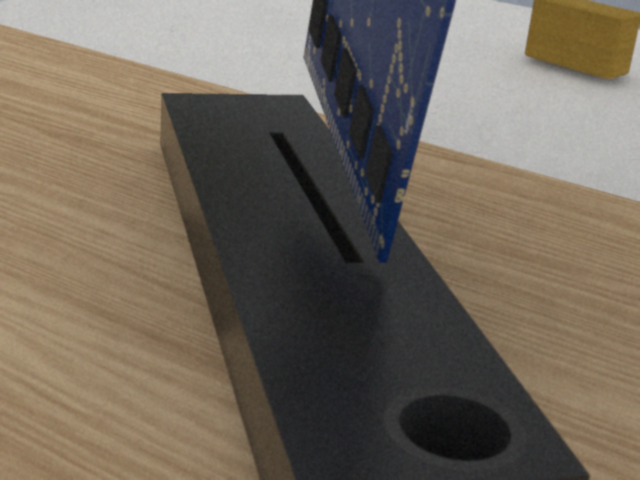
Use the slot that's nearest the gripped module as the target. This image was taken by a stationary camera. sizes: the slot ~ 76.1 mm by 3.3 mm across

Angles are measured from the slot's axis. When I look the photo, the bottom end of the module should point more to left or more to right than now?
right
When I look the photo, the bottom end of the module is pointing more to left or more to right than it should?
left
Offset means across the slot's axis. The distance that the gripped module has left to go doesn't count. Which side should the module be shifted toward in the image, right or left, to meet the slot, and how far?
Left, 5.8 mm
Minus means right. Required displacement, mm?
5.8 mm
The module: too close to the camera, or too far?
Too close
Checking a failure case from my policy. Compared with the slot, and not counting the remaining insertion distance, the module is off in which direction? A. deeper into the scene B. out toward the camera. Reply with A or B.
B
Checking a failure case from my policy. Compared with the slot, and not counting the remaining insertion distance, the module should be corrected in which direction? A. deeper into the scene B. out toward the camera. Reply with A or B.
A
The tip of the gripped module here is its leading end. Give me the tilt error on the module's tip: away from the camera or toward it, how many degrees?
Away from the camera, 15°
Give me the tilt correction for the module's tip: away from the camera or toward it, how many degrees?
Toward the camera, 15°
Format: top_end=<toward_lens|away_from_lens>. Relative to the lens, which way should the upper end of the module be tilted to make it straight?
top_end=away_from_lens
